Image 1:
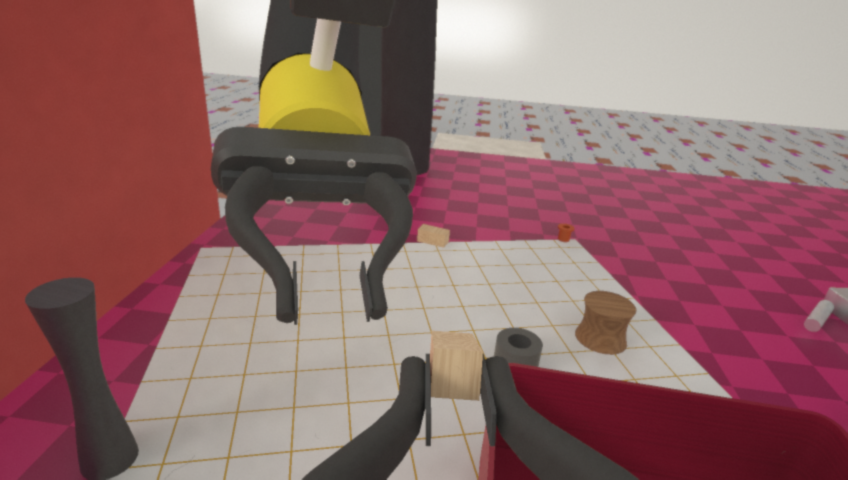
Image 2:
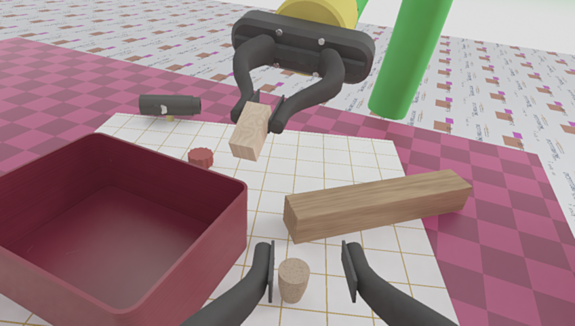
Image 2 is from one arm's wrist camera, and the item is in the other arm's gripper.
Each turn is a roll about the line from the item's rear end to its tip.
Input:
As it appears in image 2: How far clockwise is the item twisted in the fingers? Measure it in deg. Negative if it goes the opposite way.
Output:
-4
